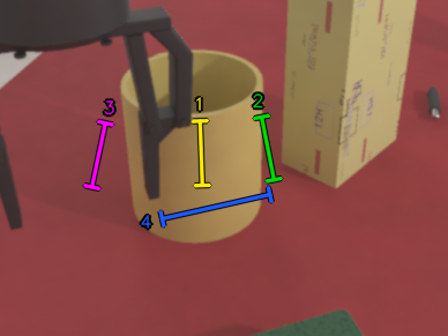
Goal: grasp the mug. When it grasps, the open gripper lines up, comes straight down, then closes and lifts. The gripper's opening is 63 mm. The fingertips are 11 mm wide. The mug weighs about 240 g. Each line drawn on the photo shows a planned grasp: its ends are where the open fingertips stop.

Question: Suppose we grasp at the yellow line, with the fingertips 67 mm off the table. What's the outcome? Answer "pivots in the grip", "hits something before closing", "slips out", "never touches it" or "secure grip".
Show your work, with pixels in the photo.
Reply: Open fingertips: (200, 121) and (202, 185)
Way in: clear.
The fingers overlap it by 22 mm from their tips.
Width at the pads: 3 mm
Once gripped, the pads press on it head-on.
Weight: about 240 g
Center of mass: (192, 147), 46 mm horizontally from the middle of where it's gripped
The pads can hold that.
Answer: secure grip
